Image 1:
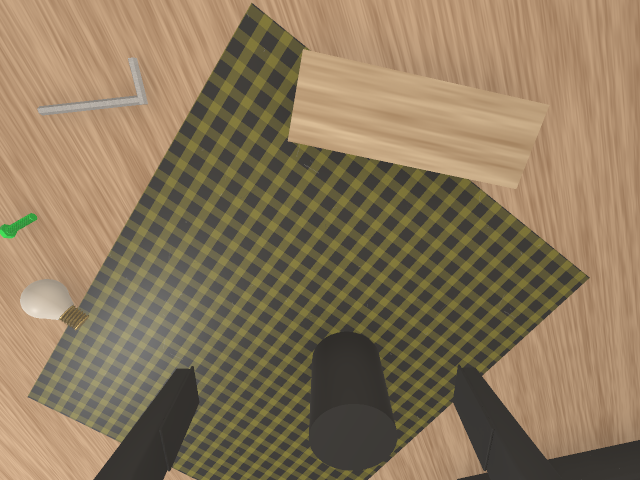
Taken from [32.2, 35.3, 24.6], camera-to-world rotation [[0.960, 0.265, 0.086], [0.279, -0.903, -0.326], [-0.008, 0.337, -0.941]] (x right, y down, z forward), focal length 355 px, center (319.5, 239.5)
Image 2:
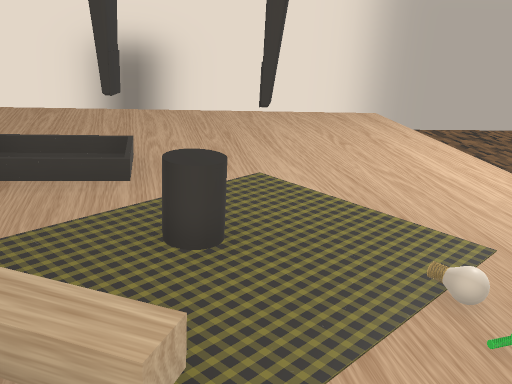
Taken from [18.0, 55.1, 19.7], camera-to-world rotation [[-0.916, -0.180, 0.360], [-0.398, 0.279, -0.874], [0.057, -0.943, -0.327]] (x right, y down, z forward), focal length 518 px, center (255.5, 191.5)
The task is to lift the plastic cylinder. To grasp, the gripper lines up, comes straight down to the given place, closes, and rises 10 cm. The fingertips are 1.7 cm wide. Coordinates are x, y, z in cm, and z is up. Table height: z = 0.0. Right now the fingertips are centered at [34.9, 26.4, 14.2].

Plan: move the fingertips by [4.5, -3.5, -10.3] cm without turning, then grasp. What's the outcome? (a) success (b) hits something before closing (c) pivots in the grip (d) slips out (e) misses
e
